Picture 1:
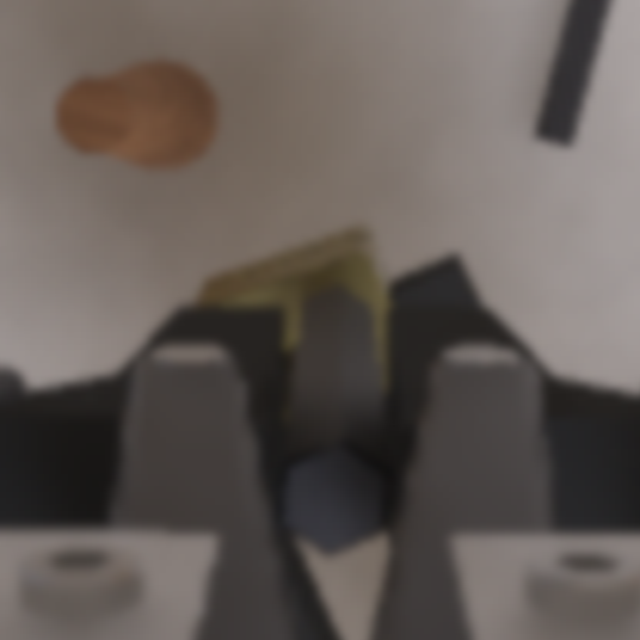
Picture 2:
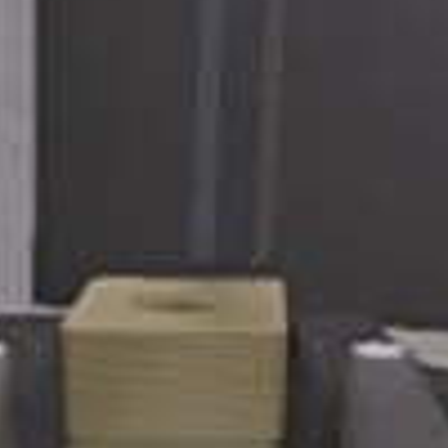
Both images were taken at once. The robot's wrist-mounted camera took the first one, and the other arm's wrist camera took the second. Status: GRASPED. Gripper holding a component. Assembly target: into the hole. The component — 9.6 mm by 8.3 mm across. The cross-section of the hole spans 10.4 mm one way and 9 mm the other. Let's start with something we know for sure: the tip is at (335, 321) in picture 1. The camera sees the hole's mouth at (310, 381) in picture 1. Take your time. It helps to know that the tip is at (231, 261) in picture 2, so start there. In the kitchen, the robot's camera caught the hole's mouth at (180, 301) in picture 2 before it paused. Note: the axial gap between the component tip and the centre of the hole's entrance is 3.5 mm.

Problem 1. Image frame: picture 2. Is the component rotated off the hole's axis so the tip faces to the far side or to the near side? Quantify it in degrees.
1° to the near side

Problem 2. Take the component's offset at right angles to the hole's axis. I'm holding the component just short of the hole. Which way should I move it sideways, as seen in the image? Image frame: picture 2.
Left.

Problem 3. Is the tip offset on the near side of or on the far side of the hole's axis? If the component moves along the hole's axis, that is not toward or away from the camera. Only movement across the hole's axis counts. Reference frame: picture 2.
far side

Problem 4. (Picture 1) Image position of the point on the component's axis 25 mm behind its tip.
(335, 362)

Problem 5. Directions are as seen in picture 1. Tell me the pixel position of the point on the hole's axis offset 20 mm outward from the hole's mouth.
(303, 424)

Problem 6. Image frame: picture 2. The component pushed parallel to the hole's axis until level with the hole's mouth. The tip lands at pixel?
(231, 289)

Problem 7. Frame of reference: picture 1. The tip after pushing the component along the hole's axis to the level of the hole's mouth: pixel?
(336, 315)

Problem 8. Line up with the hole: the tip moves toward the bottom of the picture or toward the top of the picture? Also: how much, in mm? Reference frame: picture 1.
8.1 mm down

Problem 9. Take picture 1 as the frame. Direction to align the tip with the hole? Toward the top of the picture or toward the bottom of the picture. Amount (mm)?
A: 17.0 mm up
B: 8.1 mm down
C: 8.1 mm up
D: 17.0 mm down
B
